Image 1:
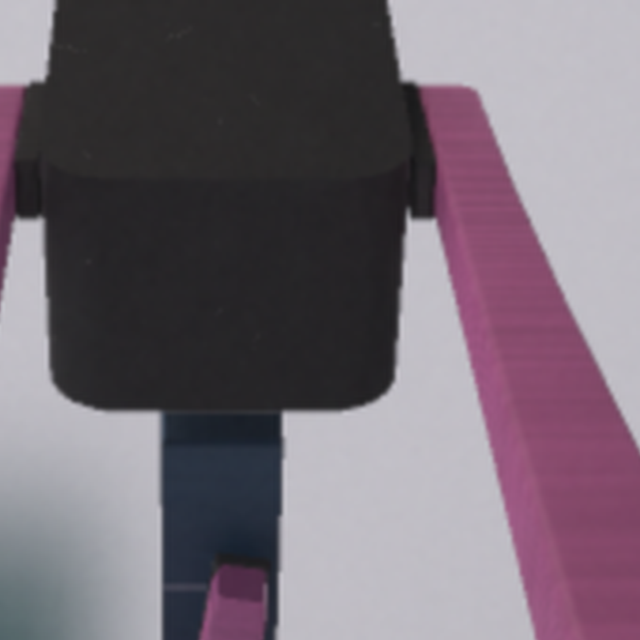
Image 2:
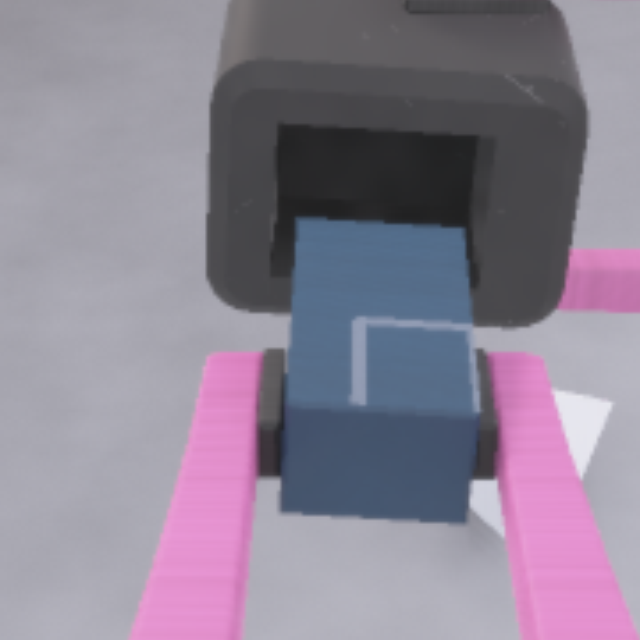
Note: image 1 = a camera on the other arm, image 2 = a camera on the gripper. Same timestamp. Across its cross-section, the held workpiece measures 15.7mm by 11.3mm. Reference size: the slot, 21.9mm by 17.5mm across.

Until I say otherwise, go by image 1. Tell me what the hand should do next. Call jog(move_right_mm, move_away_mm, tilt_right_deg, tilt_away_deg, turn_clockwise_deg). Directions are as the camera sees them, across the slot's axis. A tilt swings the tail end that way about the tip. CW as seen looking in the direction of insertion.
jog(-0.2, -0.5, 0, 0, 0)

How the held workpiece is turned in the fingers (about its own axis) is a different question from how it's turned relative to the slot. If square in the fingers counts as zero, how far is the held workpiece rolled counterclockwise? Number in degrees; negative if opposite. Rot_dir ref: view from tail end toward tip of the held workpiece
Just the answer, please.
-4

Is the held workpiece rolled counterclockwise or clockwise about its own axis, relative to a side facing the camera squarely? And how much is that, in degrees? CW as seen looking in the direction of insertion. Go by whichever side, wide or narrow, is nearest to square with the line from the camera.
1° clockwise
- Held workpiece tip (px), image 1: [220, 384]
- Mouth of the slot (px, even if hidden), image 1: [220, 276]
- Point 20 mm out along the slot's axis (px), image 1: [218, 441]
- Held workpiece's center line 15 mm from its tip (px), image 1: [219, 500]
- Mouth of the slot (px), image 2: [380, 208]
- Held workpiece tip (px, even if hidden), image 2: [376, 273]
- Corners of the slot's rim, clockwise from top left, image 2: [277, 123], [496, 137], [478, 289], [269, 276]
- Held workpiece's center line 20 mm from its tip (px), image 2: [377, 385]
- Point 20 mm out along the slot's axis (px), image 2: [381, 306]
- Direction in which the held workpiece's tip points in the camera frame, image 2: [0.02, -0.54, 0.84]
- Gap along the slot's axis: 13.3 mm
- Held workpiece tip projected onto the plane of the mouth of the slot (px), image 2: [375, 209]
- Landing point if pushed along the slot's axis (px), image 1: [222, 273]

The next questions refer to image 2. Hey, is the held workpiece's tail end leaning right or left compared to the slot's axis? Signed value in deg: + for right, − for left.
0
